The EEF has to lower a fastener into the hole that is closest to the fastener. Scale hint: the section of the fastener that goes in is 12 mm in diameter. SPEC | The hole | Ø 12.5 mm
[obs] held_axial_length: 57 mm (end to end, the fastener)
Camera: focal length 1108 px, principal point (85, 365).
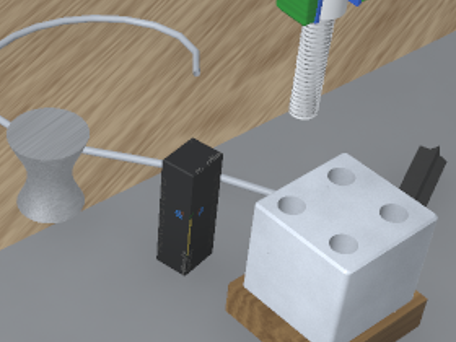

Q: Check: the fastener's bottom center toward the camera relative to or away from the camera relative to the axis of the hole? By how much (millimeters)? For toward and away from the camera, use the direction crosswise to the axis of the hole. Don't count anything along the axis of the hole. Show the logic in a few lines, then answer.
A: Bottom at (303, 112), hole at (291, 205)
Gap along the axis ≈ 48.8 mm
Pushed straight in, it lands at (287, 202)
Its miss has a component of 1.8 px away from the camera
Scale that way ≈ 1.51 px/mm
Offset = 1.8 / 1.51 = 1.2 mm
Final answer: 1.2 mm away

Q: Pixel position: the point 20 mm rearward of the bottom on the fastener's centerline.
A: (310, 69)

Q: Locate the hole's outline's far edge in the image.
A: (293, 196)

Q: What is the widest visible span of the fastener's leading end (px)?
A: 29

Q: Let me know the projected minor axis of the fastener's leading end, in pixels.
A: 16

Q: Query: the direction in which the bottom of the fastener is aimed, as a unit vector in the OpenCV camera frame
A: [0.00, 0.68, 0.73]

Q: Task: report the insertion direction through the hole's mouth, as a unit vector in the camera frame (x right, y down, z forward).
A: [0.01, 0.64, 0.76]

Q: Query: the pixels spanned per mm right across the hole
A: 2.3

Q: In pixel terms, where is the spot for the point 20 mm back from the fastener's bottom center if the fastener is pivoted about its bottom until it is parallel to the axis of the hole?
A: (310, 70)

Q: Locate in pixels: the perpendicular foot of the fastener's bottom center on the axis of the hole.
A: (307, 114)
